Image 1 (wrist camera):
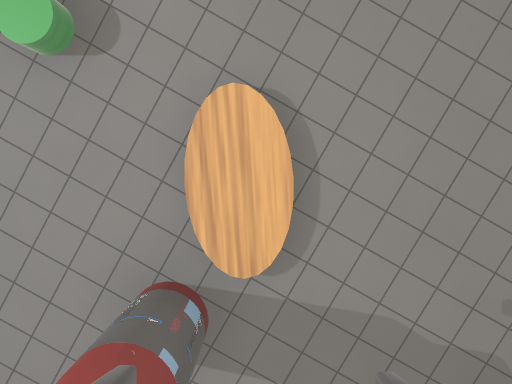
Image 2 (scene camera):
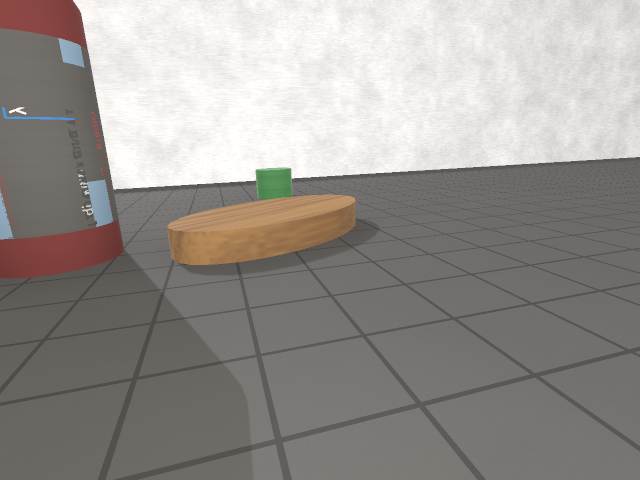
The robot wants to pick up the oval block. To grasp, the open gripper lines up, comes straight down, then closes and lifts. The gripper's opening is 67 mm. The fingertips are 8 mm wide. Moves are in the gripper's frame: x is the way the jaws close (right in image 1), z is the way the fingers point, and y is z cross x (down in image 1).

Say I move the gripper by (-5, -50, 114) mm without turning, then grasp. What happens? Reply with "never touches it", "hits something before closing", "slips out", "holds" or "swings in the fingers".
never touches it

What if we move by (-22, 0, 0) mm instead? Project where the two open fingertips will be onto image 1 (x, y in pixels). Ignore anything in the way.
(58, 374) and (295, 380)

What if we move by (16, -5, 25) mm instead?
(204, 326) and (403, 331)
